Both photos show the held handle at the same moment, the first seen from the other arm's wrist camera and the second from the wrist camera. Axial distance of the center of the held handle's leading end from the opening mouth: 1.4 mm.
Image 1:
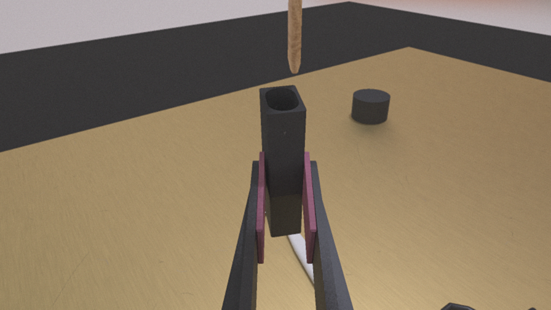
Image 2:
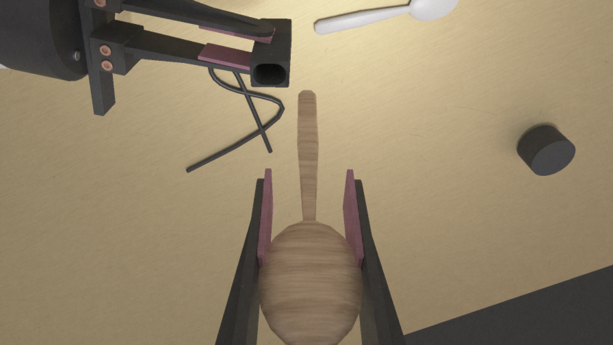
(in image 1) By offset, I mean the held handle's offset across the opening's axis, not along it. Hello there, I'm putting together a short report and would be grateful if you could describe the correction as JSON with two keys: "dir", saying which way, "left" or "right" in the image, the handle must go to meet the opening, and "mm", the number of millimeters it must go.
{"dir": "left", "mm": 4.2}
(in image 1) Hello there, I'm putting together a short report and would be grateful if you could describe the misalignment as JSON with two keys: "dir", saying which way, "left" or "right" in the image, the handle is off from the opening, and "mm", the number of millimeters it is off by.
{"dir": "right", "mm": 4.2}
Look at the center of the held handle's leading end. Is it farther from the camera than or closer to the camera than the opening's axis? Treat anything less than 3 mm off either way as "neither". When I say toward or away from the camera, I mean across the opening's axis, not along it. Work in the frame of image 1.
Farther
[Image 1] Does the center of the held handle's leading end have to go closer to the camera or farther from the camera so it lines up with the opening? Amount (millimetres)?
18.6 mm closer
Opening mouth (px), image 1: [281, 98]
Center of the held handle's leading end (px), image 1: [293, 70]
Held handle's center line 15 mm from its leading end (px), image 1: [294, 30]
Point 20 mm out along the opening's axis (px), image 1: [281, 40]
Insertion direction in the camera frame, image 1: [0.01, 0.79, 0.62]
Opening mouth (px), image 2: [269, 74]
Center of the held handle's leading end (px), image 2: [306, 92]
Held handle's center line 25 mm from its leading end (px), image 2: [307, 119]
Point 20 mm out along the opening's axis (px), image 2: [266, 95]
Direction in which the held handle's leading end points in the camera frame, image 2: [-0.01, -0.62, 0.79]
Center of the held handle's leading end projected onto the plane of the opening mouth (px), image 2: [306, 90]
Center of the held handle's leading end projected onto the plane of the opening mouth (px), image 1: [293, 74]
